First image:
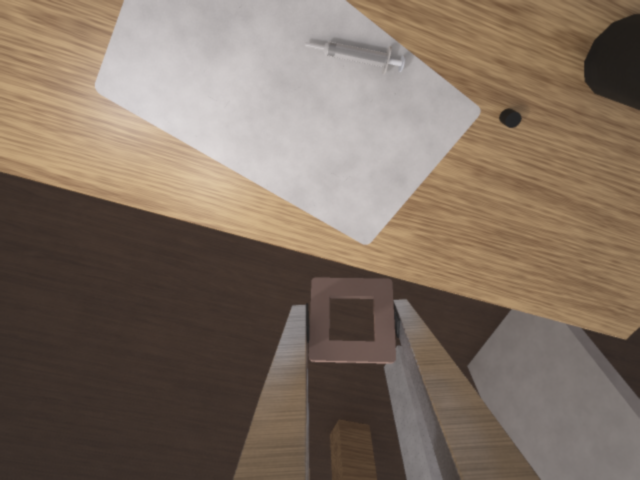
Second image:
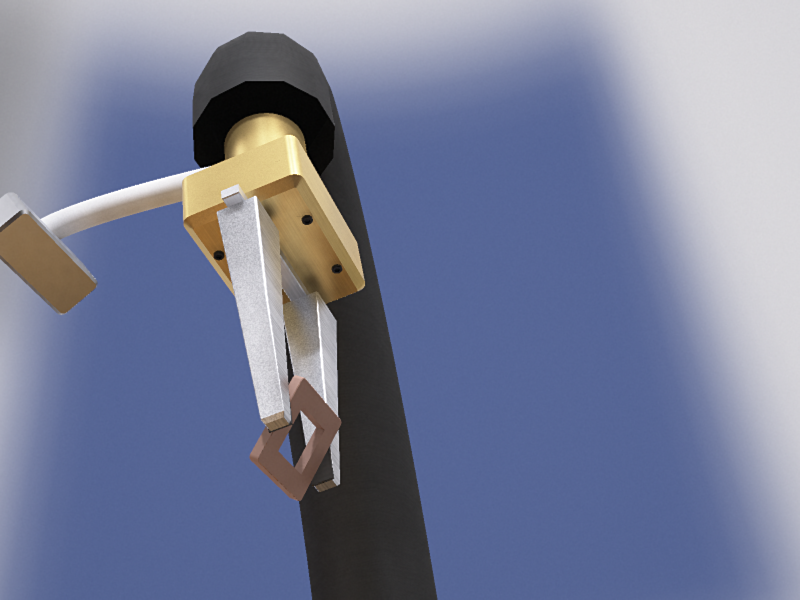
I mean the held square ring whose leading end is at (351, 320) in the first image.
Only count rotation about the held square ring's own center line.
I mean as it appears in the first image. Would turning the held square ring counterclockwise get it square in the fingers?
yes
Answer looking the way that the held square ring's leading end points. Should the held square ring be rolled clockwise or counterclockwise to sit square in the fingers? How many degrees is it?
5° counterclockwise
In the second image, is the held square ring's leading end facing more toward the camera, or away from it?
toward
